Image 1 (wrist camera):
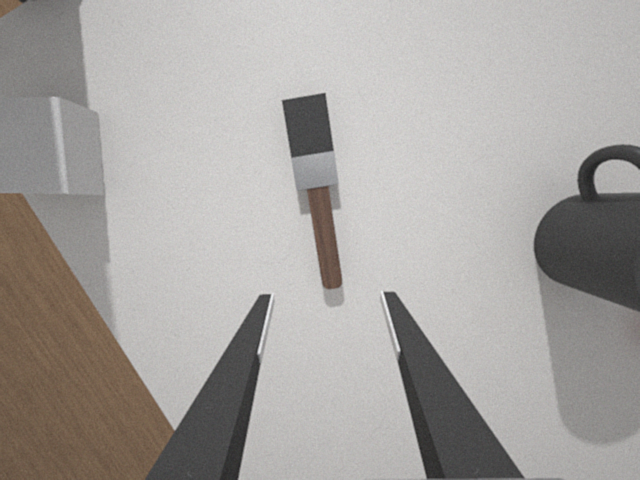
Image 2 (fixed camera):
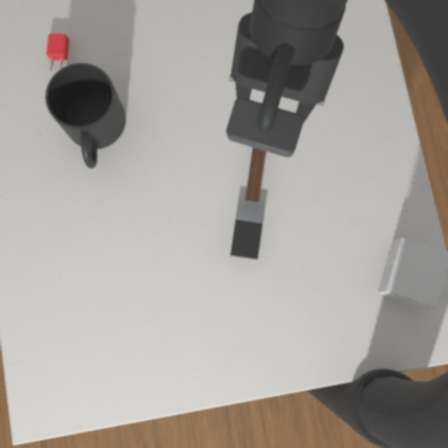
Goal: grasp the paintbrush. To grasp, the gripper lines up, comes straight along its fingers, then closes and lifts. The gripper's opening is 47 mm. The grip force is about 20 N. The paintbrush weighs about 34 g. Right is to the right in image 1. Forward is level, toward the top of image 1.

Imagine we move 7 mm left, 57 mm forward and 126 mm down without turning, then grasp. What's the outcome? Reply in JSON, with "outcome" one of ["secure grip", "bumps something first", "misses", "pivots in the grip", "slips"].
{"outcome": "secure grip"}
